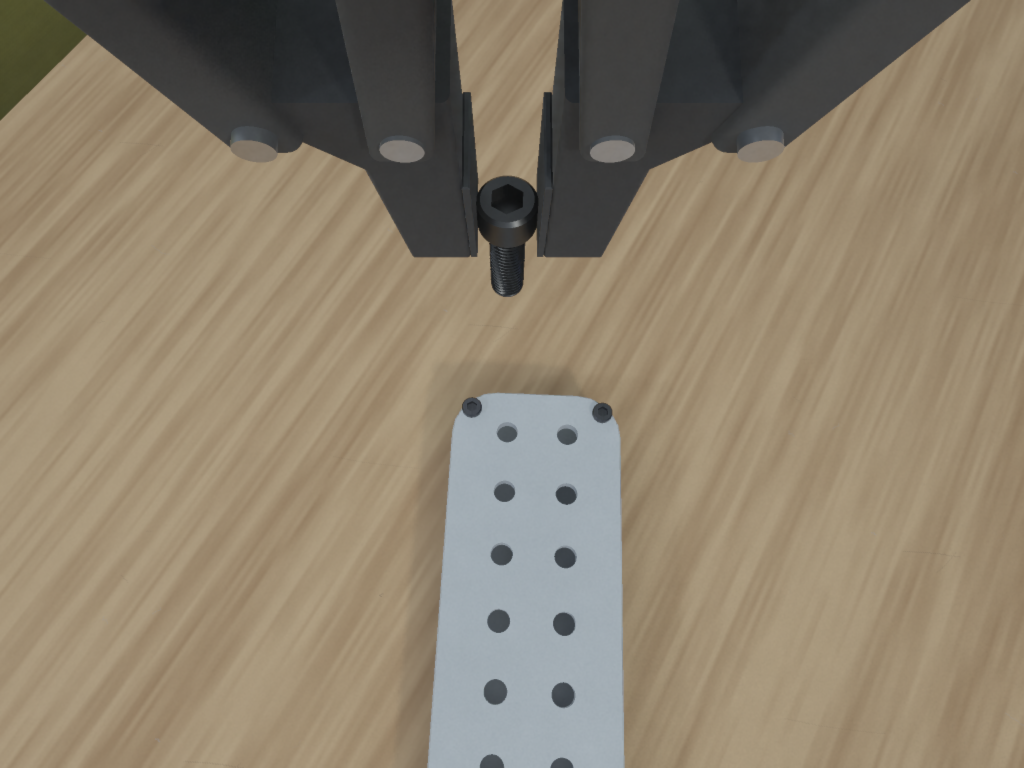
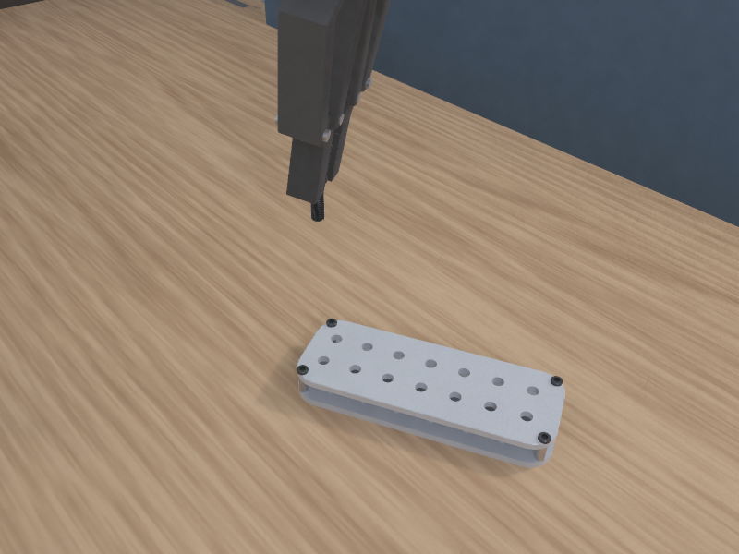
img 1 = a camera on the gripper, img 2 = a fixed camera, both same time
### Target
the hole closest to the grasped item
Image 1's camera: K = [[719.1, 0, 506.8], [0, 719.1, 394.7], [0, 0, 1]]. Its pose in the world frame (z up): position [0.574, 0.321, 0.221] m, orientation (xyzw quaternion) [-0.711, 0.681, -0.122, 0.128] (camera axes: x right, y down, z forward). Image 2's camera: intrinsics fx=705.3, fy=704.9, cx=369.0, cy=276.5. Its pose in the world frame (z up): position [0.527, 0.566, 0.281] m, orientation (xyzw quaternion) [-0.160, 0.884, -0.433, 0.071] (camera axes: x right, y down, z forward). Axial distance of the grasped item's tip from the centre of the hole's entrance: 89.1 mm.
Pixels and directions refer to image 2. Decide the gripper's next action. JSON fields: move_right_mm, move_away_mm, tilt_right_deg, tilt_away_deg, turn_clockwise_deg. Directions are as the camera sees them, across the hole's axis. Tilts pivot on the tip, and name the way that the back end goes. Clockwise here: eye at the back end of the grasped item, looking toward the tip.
{"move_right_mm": 0.1, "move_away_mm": -0.1, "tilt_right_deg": 0, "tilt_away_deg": 0, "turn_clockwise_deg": 0}
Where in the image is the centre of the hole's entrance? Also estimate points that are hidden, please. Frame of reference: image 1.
x=507, y=432
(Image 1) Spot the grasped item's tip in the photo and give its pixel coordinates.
x=507, y=283
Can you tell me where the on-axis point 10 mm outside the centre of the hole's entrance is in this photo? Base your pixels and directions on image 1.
x=507, y=421
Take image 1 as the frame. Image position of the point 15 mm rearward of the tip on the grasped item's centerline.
x=507, y=237
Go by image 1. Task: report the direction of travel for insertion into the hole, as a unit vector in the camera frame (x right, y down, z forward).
[0.00, 0.35, 0.94]
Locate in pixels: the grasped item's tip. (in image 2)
x=317, y=218
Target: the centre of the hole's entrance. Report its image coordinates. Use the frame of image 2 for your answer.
x=323, y=360
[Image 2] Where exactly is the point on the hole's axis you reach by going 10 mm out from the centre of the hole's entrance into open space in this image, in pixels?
x=323, y=346
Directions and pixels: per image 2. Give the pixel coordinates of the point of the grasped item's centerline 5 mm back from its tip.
x=317, y=208
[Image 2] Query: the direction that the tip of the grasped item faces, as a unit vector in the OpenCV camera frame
[-0.02, 0.79, 0.62]
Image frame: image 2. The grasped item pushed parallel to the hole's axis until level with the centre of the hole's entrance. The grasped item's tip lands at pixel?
x=323, y=360
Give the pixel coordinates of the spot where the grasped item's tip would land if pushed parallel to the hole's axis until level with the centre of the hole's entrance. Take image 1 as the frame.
x=507, y=431
